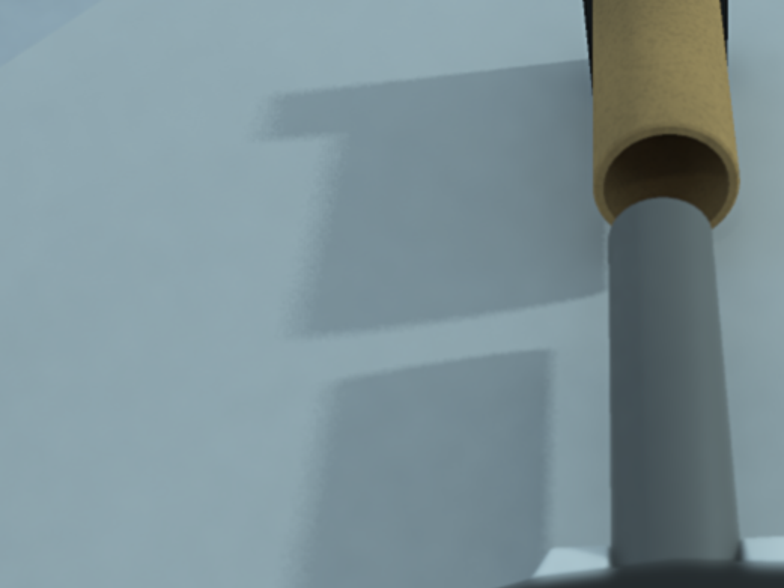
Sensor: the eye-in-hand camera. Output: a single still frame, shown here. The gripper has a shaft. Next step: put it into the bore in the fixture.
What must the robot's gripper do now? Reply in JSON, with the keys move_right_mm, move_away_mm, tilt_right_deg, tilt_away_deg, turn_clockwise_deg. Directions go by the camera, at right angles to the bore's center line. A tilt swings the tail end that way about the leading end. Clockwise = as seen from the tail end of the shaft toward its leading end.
{"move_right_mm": 1.3, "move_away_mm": -0.2, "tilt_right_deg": 0, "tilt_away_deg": 0, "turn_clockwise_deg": 0}
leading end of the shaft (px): (660, 240)
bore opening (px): (666, 188)
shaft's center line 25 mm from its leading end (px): (666, 372)
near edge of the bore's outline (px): (663, 134)
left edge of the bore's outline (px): (603, 193)
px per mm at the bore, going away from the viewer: 5.6
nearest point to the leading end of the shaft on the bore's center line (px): (669, 238)
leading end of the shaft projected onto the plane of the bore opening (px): (657, 190)
